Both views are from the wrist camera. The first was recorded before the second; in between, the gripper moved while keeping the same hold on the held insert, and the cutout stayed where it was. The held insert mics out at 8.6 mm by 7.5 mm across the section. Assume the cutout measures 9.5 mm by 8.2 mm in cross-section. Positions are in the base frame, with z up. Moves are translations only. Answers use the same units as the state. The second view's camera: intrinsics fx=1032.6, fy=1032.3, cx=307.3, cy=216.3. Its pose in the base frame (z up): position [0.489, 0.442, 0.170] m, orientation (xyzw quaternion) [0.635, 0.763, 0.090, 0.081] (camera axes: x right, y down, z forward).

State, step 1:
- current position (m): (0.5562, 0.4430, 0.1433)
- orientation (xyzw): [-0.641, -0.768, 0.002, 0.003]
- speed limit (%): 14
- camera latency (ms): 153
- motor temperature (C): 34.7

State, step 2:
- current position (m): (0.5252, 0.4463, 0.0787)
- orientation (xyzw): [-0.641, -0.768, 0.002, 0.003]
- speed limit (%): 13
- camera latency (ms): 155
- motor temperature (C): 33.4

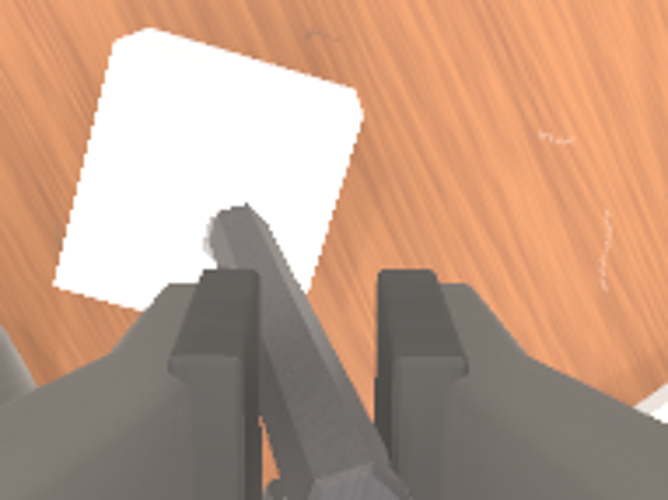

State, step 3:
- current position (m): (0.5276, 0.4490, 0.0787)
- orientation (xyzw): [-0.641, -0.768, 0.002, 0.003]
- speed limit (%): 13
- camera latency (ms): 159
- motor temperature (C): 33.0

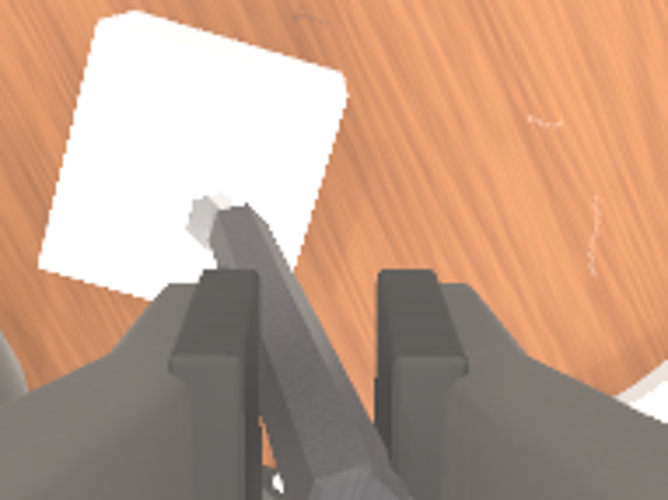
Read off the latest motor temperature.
33.0 C
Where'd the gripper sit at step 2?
(0.5252, 0.4463, 0.0787)
